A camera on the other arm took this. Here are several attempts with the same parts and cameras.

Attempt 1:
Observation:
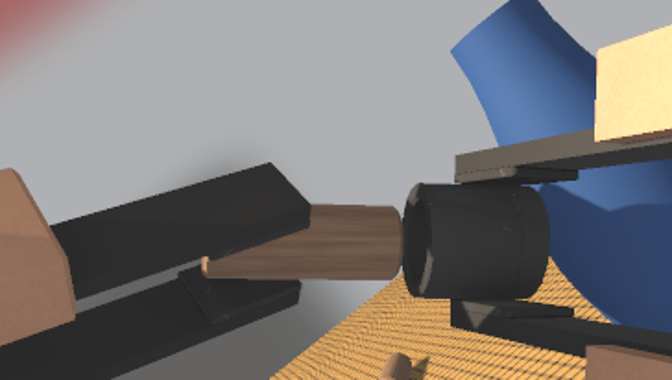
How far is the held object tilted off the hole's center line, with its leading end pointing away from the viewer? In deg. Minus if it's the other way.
0
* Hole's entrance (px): (415, 240)
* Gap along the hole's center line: 4.8 mm

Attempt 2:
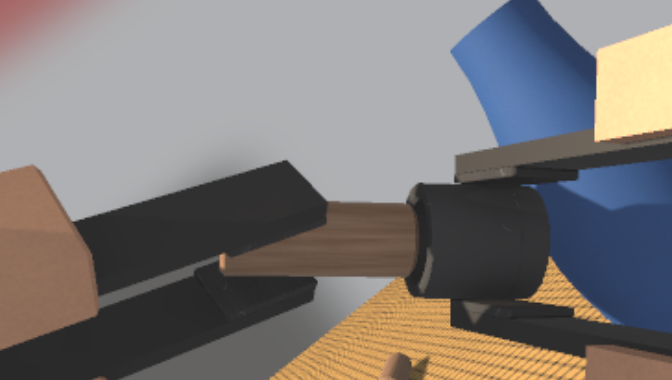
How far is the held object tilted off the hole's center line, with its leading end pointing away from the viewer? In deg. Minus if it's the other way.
0
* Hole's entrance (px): (415, 240)
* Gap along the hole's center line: 1.2 mm

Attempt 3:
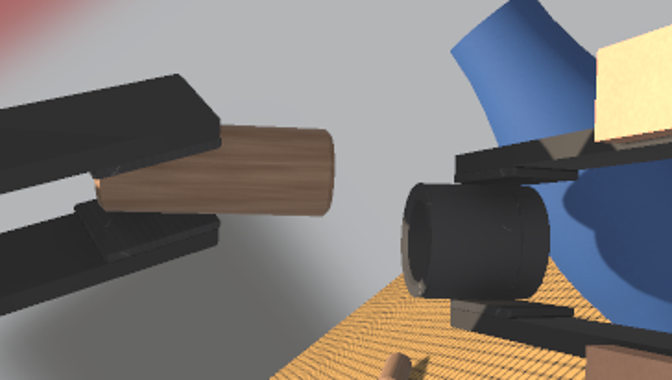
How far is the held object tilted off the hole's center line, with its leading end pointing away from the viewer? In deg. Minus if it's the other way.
0
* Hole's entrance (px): (415, 240)
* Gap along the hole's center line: 23.4 mm

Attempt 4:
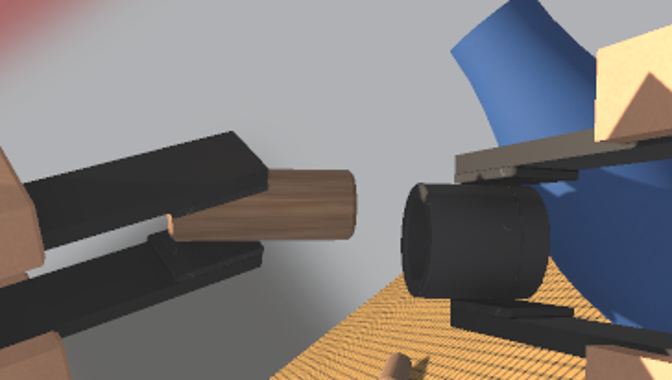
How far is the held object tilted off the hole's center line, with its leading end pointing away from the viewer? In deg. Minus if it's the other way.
-2
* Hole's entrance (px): (415, 240)
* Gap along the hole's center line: 12.8 mm

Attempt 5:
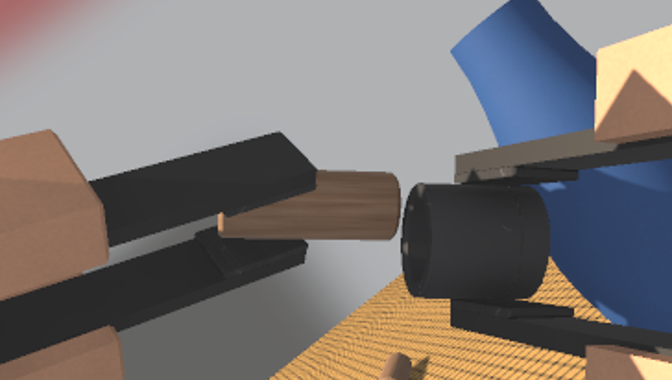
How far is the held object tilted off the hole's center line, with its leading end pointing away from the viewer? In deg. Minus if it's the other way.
0
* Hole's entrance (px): (415, 240)
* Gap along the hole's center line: 1.6 mm

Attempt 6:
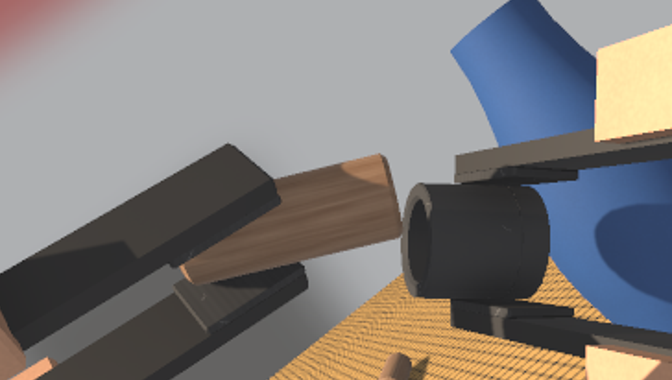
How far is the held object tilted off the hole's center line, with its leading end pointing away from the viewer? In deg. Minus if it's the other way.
-12
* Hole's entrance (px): (415, 240)
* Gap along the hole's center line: 10.7 mm

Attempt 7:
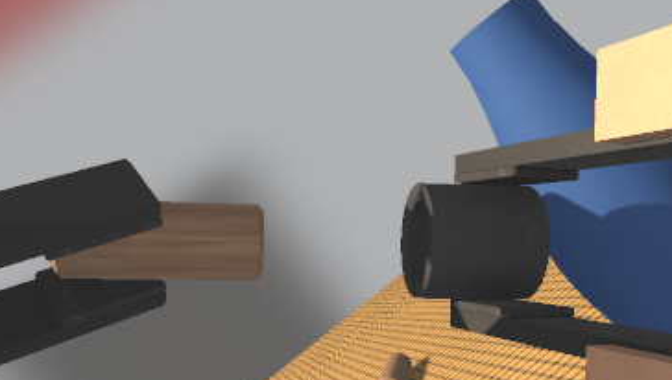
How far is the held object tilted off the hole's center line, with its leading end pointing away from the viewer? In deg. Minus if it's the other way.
-1
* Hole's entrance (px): (415, 240)
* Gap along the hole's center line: 35.0 mm

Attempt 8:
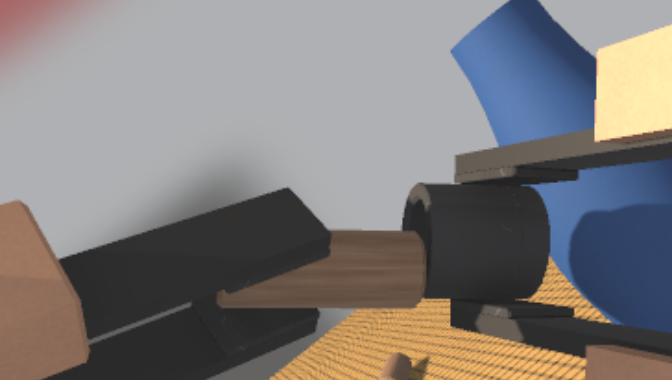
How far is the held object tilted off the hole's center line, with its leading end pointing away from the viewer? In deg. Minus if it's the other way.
0
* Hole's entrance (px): (415, 240)
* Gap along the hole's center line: 1.6 mm
